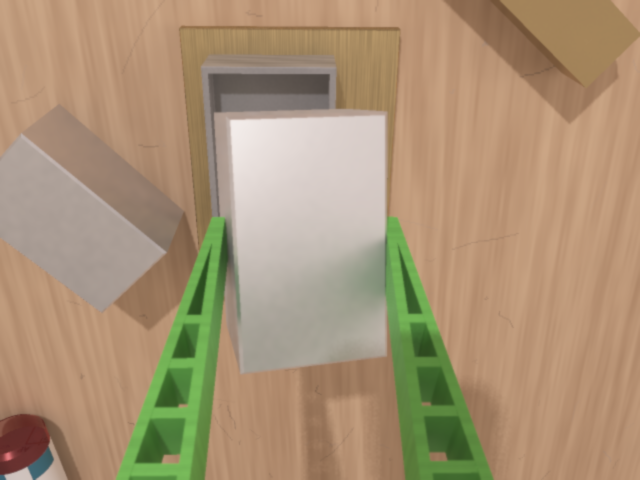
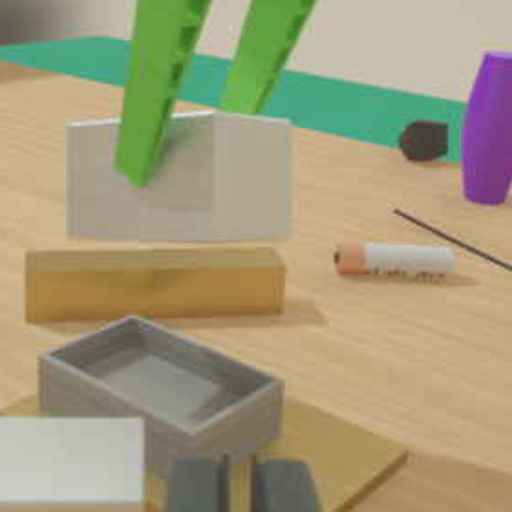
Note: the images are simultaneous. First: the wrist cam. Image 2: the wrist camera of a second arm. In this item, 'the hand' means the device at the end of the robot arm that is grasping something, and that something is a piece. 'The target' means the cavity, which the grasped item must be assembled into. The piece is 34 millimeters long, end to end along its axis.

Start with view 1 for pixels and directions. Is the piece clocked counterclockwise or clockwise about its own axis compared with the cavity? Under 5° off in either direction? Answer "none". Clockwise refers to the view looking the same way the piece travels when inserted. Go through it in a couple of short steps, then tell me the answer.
Across its leading end, its midline runs from [222, 221] to [343, 213]
Matched to the cavity, that would run from [222, 221] to [343, 213]
So it's rolled about 0°
Answer: none
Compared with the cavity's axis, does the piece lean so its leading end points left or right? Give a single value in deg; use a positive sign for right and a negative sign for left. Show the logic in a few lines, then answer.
Leading end at [284, 217]
30 mm back along its center line: [309, 242]
If it were straight, that would be at [280, 275]
The difference has a component of 25.0 px right
At about 4.51 px/mm, that's 25.0 / 4.51 = 5.5 mm
Its tail end leans asin(5.5 / 30) = 11° that way, so its leading end points left
Answer: -11
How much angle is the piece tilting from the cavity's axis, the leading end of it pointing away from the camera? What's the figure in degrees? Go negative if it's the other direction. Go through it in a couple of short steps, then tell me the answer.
Leading end at [284, 217]
30 mm back along its center line: [309, 242]
If it were straight, that would be at [280, 275]
The difference has a component of 31.9 px closer to the camera
At about 3.95 px/mm, that's 31.9 / 3.95 = 8.1 mm
Its tail end leans asin(8.1 / 30) = 16° that way, so its leading end points farther from the camera
Answer: 16
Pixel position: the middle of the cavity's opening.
[271, 165]
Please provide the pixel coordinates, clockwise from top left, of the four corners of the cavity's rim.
[207, 73], [329, 74], [326, 245], [220, 245]
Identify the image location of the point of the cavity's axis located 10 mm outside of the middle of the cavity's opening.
[269, 177]
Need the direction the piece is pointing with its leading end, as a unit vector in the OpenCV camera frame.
[-0.24, -0.22, 0.95]
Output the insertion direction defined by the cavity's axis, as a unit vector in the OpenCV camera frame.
[-0.02, -0.46, 0.89]
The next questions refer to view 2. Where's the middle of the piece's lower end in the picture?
[177, 240]
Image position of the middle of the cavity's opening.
[159, 366]
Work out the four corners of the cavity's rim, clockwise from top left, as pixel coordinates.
[47, 353], [133, 317], [275, 379], [192, 428]
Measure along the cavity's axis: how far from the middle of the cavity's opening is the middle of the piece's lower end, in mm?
38.5 mm
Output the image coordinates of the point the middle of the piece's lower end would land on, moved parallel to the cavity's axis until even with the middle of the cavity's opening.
[172, 360]
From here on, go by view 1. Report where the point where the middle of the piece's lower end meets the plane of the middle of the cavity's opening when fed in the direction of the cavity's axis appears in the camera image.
[288, 166]
